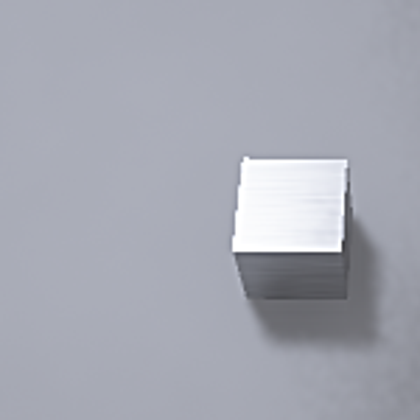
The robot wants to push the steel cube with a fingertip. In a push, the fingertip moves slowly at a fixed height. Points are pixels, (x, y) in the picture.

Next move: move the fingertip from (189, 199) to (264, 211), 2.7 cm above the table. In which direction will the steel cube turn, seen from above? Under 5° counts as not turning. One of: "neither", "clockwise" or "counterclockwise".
neither
